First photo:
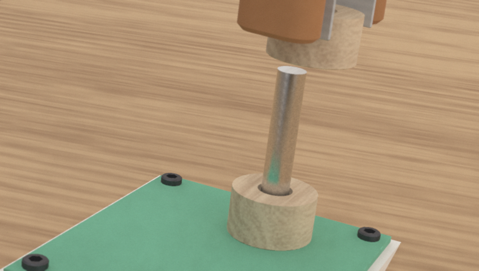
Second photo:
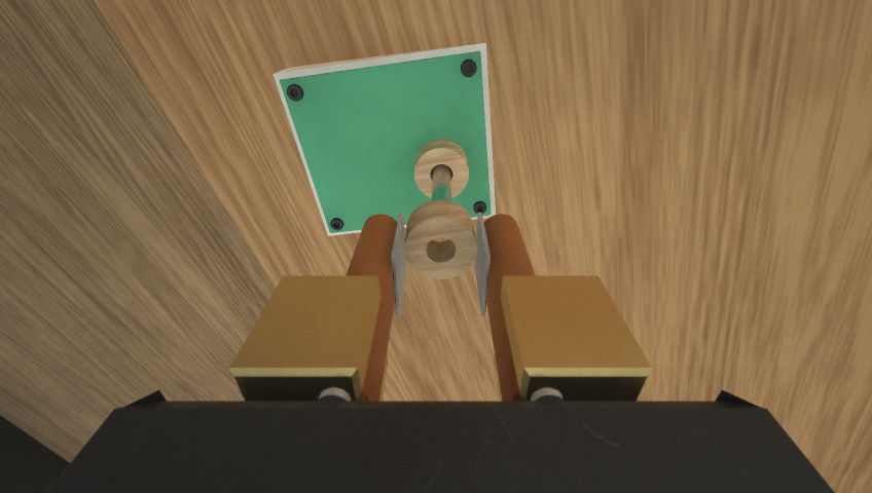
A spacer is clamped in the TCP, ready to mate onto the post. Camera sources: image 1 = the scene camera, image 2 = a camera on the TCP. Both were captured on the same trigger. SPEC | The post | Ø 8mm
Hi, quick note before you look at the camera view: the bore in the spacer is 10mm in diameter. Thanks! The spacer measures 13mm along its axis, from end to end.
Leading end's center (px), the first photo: x=310, y=58
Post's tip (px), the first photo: x=292, y=70
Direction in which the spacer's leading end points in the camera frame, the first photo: [-0.13, 0.95, 0.29]
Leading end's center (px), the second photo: x=440, y=230
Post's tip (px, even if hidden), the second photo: x=441, y=211
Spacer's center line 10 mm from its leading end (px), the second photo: x=440, y=244
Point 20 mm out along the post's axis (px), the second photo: x=441, y=239
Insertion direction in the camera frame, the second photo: [0.00, -0.54, 0.84]
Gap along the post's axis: 4.7 mm
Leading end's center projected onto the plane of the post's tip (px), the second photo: x=440, y=223
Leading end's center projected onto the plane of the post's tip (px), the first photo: x=308, y=75
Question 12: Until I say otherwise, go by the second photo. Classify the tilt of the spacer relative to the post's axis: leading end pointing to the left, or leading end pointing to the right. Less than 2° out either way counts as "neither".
neither
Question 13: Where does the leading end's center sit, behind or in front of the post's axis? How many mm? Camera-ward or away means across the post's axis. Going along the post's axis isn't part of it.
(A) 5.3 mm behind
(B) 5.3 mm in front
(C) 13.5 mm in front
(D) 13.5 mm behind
A
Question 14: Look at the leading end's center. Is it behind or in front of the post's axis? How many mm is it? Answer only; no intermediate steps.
Behind, 5.3 mm
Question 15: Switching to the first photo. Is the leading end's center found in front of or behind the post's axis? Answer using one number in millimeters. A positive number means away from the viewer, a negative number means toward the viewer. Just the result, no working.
-2.9
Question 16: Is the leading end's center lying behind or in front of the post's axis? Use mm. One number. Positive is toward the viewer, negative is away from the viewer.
2.9
